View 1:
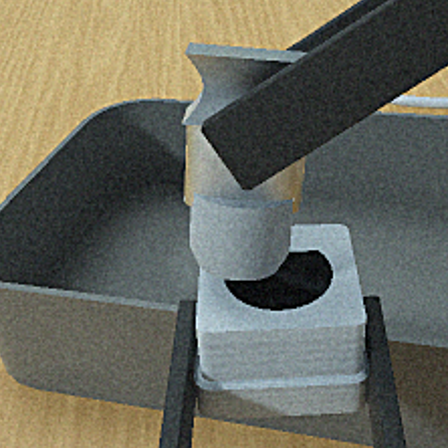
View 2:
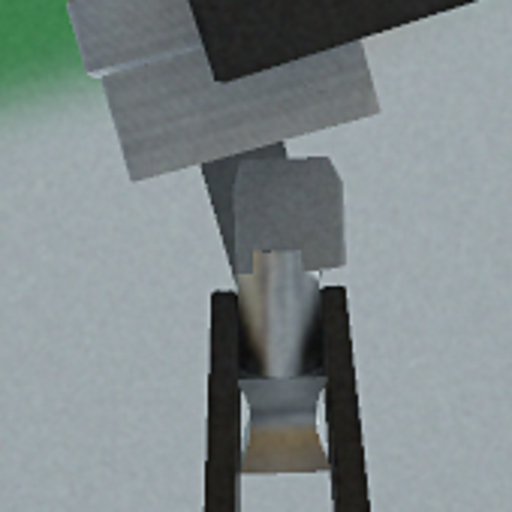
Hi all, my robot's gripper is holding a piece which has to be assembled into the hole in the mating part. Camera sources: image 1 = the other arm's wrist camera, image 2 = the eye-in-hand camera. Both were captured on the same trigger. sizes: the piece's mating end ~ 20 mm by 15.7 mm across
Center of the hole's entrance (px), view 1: [278, 272]
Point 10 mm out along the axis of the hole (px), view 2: [275, 206]

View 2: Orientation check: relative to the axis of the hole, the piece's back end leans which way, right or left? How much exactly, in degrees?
14 degrees left

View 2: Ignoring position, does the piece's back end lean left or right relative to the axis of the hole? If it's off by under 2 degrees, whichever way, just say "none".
Left

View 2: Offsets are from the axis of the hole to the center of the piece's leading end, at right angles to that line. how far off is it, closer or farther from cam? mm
farther, 8 mm

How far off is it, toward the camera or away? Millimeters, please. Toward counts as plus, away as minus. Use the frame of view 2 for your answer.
-8 mm
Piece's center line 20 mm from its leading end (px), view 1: [245, 168]

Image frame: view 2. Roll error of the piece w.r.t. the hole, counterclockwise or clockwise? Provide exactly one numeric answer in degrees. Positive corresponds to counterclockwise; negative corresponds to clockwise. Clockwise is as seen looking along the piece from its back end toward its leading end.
0
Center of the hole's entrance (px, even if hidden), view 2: [256, 137]
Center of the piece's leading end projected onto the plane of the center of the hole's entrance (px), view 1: [239, 278]
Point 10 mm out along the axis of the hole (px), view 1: [277, 234]
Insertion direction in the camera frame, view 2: [-0.27, -0.96, -0.07]
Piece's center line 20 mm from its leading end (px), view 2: [278, 296]
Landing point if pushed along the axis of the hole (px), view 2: [265, 130]
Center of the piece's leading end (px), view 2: [273, 158]
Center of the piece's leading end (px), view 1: [238, 262]

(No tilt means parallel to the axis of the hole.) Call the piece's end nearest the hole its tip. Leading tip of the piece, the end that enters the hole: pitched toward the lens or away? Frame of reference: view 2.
Away

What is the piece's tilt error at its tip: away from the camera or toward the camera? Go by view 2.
The tip is off by 6° away from the camera.
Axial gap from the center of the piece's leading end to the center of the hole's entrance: 4 mm

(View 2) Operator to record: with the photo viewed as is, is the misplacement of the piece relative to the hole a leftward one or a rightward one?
Rightward

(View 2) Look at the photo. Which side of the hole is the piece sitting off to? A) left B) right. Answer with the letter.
B
